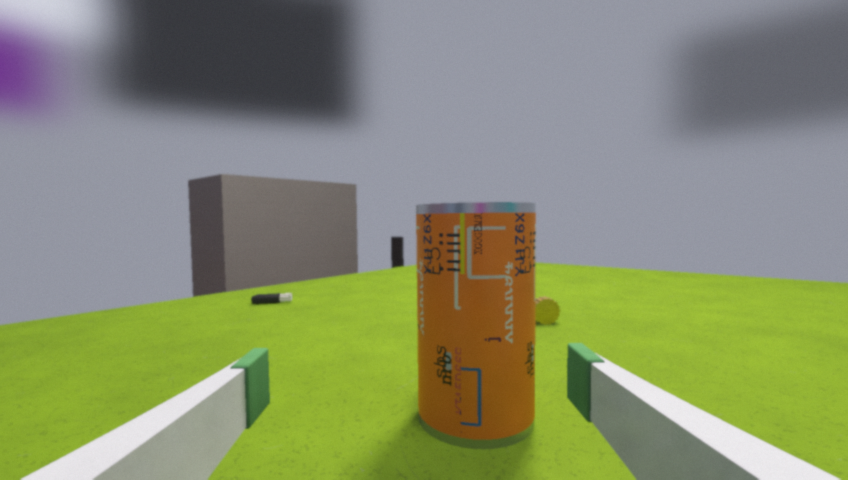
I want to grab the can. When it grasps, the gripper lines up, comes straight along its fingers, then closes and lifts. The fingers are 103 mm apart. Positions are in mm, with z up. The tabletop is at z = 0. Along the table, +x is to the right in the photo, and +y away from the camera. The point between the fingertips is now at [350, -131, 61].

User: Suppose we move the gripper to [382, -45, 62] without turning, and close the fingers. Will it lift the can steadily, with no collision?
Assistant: Yes.

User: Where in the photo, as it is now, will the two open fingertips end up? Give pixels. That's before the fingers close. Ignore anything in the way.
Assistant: [385, 313] and [568, 310]

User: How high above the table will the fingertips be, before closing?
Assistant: 62 mm

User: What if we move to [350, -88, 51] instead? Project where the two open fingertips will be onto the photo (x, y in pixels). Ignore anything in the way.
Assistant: [307, 358] and [532, 355]

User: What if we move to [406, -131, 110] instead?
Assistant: [431, 233] and [732, 229]

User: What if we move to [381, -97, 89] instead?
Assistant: [371, 279] and [610, 275]

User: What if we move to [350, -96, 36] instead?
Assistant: [302, 399] and [537, 395]
